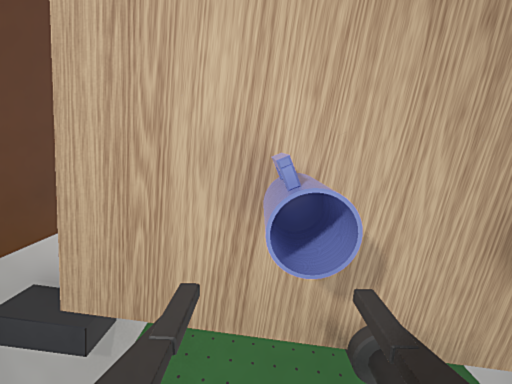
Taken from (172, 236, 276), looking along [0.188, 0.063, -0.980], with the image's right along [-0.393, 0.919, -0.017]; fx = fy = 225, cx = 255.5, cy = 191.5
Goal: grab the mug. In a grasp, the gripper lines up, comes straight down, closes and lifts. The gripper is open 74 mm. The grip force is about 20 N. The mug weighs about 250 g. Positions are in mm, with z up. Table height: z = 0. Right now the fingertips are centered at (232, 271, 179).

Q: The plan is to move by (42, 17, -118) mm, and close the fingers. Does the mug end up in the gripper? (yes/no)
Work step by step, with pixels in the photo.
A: Open fingertips: (230, 257) and (301, 260)
Their height above the table: 61 mm
Way in: clear.
Between the pads: nothing. They close 4 mm to the side of it.
Answer: no

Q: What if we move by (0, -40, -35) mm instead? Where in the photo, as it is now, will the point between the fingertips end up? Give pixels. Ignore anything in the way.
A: (213, 234)

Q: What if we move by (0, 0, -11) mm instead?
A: (274, 279)
